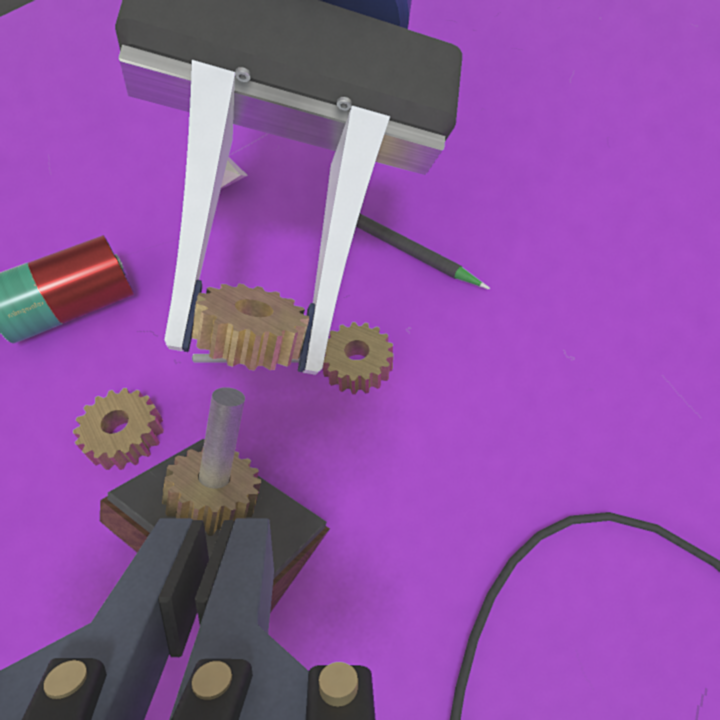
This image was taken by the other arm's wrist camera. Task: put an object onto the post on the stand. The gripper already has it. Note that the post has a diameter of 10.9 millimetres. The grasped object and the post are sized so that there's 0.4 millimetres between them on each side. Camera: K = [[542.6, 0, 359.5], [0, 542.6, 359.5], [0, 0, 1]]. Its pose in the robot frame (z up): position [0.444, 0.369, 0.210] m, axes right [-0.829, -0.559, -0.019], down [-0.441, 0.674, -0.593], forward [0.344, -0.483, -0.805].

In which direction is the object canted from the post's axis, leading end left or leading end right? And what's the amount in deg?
0.0°
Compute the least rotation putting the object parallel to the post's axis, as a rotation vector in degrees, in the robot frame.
[0, 0, 0]
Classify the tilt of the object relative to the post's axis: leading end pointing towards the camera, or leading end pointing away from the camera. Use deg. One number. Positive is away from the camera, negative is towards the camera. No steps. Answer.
0.5
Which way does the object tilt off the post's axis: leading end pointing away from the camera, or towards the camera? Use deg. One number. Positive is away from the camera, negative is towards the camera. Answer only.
0.5
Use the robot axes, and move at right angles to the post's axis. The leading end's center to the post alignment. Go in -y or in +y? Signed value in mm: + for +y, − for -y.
0.8
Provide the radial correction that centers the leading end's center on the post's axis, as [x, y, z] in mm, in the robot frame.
[2.9, 0.8, 0.4]
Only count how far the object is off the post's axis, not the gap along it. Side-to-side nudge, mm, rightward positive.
-2.8 mm
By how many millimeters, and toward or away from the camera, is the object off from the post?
1.0 mm toward the camera.
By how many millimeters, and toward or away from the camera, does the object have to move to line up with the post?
1.0 mm away from the camera.
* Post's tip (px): [228, 396]
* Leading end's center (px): [248, 340]
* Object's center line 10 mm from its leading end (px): [253, 312]
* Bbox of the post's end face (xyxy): [212, 387, 245, 406]
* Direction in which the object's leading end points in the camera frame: [-0.26, 0.84, 0.47]
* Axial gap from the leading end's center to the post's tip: 22.8 mm
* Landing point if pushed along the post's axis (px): [236, 399]
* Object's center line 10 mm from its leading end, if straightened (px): [253, 312]
